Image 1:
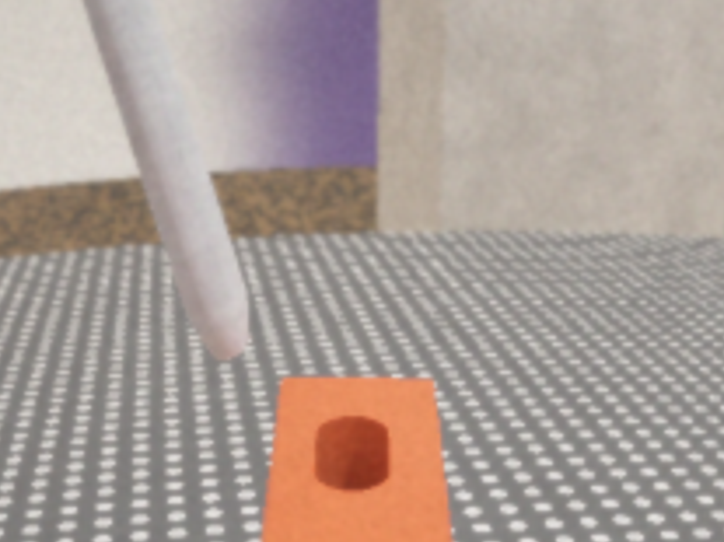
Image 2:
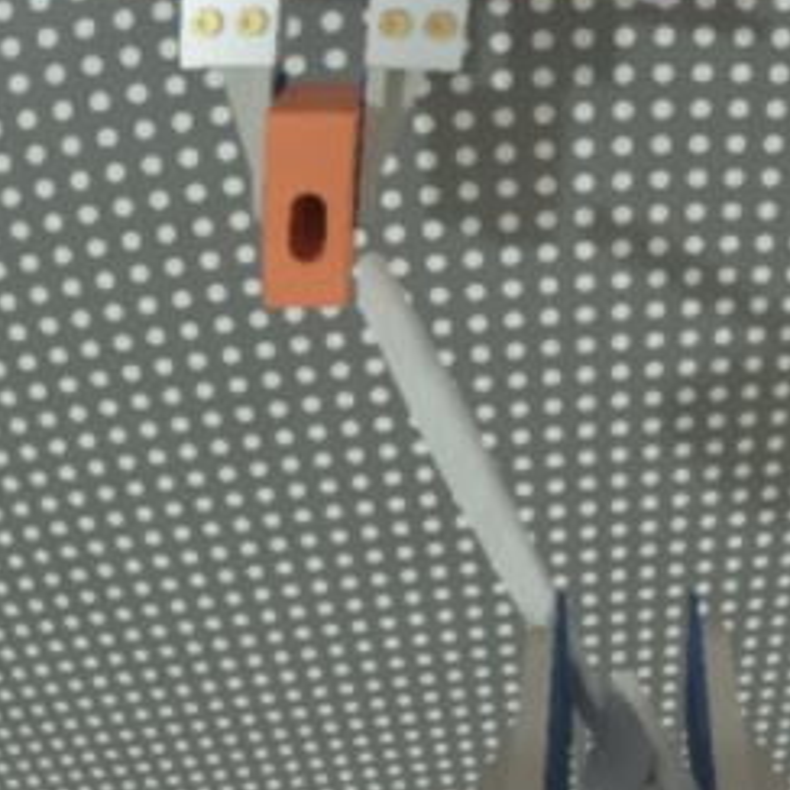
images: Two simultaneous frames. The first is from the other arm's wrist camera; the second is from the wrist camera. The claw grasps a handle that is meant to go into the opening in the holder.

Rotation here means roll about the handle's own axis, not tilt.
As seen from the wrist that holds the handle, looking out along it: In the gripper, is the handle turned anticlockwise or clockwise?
Clockwise
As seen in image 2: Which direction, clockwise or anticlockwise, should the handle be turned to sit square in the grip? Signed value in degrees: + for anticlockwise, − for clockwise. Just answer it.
+15
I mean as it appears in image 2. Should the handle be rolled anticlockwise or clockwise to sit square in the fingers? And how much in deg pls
15° anticlockwise
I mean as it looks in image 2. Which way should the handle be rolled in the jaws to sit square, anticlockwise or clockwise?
Anticlockwise
